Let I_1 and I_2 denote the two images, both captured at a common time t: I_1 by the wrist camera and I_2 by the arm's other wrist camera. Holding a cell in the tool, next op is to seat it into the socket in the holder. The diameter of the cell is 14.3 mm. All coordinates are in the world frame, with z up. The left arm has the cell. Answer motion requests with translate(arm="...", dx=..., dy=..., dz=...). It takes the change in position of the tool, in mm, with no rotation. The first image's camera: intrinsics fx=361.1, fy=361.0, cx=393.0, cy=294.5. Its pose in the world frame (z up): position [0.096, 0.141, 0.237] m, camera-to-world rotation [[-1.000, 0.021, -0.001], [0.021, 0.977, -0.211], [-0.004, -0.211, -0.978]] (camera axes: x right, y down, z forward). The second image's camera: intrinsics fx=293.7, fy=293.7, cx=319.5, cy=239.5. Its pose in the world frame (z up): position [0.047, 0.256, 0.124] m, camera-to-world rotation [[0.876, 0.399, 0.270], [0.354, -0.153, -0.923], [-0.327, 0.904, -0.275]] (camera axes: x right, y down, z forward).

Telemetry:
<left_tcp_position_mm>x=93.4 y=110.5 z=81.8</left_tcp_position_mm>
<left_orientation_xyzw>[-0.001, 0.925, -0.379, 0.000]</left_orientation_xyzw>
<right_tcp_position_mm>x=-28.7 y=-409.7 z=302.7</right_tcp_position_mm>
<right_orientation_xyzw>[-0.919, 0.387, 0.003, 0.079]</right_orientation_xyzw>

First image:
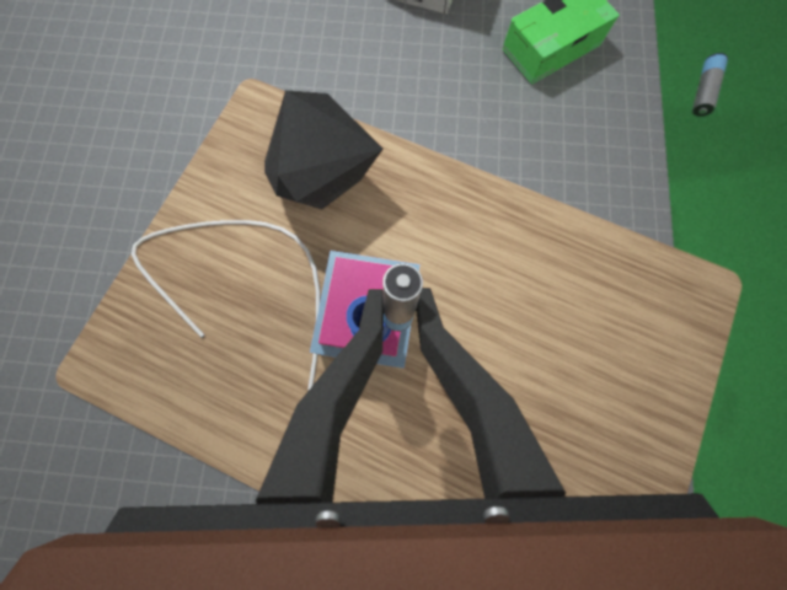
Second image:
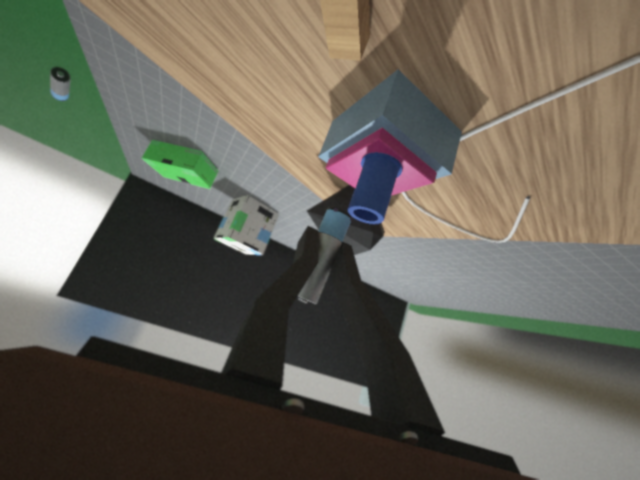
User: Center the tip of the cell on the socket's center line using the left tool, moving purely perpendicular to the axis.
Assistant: translate(arm="left", dx=15.6, dy=-2.0, dz=0.0)

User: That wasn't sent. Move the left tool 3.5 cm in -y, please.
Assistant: translate(arm="left", dx=0.0, dy=-35.0, dz=0.0)

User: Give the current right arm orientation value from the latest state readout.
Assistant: [-0.919, 0.387, 0.003, 0.079]
